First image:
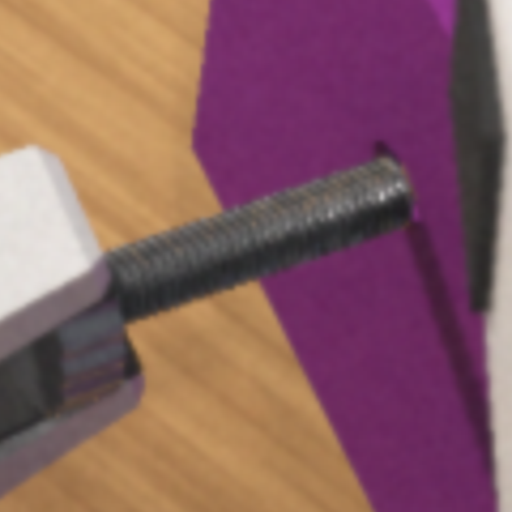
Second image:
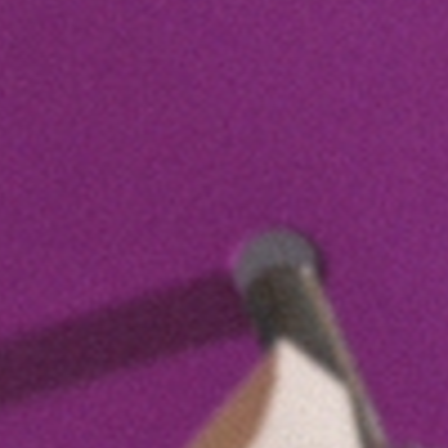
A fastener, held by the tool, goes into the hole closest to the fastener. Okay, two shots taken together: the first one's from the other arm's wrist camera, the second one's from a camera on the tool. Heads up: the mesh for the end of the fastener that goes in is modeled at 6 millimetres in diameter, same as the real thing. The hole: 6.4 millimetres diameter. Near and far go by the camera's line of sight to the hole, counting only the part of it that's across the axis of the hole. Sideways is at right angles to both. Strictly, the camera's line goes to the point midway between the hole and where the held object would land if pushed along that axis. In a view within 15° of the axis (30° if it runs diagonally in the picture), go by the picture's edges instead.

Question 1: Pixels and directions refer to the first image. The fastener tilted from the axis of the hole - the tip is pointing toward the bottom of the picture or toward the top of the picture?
Down
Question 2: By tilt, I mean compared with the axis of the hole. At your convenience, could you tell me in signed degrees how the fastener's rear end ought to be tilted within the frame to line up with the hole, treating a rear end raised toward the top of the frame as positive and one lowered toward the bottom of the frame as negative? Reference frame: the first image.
-3.2°
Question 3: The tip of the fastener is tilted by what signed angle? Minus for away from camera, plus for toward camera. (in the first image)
-9.6°
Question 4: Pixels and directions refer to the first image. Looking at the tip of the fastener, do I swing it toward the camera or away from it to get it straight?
Toward
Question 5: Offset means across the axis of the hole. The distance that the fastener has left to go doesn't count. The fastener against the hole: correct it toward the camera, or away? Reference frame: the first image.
away
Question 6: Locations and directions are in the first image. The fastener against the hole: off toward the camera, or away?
toward the camera
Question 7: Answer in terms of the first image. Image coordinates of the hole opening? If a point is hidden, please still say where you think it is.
(395, 186)
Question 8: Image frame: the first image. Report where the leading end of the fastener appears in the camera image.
(395, 192)
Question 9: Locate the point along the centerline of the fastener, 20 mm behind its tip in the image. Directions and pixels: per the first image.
(178, 267)
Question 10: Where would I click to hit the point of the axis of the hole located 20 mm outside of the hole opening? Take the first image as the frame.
(173, 279)
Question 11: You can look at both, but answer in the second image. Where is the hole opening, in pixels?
(275, 273)
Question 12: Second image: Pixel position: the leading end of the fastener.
(279, 292)
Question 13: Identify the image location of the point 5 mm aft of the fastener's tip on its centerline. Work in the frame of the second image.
(294, 329)
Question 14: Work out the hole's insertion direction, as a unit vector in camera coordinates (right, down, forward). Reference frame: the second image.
[-0.10, -0.62, 0.78]
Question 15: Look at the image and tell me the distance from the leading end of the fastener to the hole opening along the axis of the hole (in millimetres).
0.6 mm
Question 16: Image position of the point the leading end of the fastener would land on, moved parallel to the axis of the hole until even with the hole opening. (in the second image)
(279, 288)
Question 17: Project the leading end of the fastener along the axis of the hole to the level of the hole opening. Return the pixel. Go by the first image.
(402, 189)
